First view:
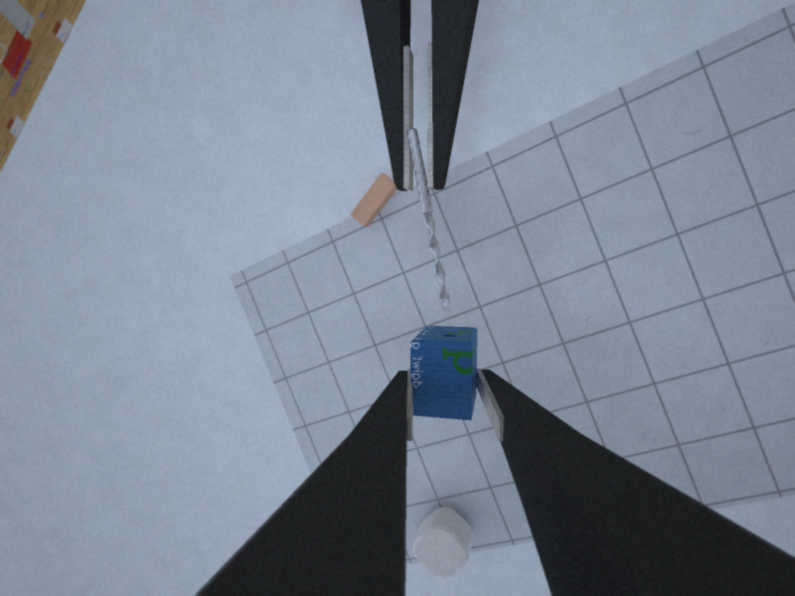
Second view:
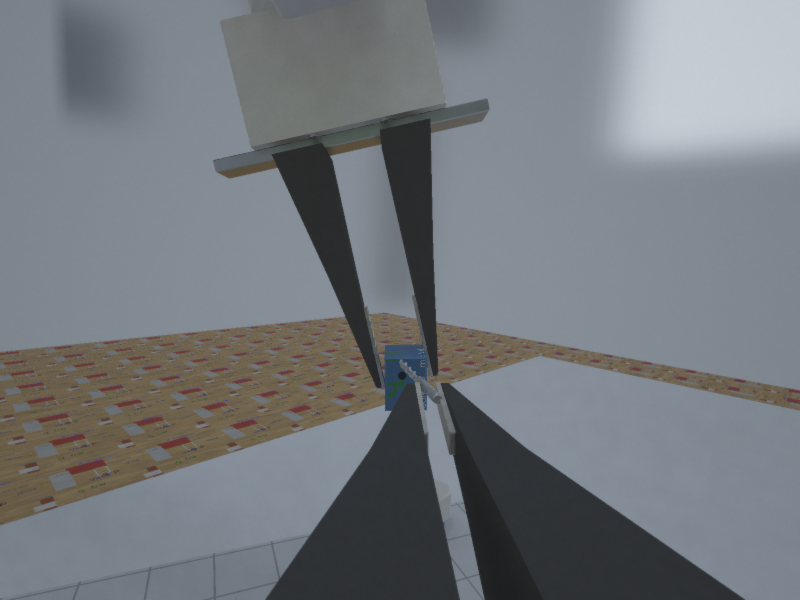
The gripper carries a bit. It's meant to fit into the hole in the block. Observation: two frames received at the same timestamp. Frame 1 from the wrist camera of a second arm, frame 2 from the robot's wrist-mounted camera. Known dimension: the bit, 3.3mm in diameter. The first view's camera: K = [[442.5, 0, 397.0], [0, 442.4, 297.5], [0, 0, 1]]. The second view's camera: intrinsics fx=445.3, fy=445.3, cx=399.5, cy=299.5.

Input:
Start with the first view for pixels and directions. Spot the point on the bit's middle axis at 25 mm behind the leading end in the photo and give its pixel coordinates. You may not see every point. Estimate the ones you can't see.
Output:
(432, 233)
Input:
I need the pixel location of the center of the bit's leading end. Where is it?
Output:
(447, 310)
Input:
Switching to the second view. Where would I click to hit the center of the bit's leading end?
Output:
(401, 362)
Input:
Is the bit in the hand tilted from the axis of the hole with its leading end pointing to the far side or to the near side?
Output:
Far side
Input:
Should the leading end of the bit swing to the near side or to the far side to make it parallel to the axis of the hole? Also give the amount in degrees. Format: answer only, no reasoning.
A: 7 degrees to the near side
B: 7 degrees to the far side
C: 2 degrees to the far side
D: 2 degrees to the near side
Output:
D
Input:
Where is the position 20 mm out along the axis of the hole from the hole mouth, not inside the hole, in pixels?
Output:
(403, 389)
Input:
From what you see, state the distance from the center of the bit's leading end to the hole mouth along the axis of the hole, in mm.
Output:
10.1
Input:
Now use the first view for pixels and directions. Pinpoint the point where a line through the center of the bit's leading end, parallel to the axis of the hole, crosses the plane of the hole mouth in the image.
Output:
(447, 341)
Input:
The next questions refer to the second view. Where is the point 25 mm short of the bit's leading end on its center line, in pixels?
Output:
(414, 376)
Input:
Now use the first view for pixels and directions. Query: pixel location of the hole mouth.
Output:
(449, 335)
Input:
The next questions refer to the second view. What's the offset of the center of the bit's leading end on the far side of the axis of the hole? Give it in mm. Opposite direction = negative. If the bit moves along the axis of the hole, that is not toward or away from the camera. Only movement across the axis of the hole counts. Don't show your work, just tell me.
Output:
-9.1
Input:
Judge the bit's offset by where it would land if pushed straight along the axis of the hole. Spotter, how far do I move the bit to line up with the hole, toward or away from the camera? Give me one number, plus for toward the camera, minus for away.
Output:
-9.1 mm
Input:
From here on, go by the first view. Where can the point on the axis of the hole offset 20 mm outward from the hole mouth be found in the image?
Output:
(449, 277)
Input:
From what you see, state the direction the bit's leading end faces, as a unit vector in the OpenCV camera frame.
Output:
[0.20, 0.97, 0.13]
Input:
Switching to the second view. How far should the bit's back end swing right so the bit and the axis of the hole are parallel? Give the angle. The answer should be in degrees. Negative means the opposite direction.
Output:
-11
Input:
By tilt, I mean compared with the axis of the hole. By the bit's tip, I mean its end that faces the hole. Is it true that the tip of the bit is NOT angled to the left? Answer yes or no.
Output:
no
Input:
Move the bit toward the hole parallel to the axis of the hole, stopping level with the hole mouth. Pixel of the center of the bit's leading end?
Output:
(401, 357)
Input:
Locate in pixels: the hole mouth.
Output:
(402, 375)
